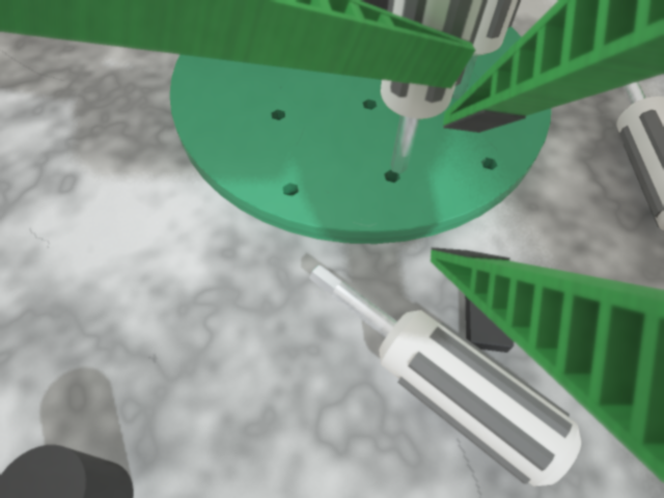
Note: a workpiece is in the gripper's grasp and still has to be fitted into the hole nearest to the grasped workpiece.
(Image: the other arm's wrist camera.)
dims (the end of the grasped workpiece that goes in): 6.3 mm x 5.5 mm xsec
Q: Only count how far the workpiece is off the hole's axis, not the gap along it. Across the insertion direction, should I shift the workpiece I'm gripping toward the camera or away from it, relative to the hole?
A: I should shift it away from the camera.
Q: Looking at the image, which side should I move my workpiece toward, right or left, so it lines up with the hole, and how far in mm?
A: Left, 1.7 mm
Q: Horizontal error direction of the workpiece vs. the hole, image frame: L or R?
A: R
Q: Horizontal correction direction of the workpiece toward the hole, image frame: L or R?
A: L
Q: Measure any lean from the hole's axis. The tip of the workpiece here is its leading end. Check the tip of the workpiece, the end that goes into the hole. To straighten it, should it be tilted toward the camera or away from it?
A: Toward the camera
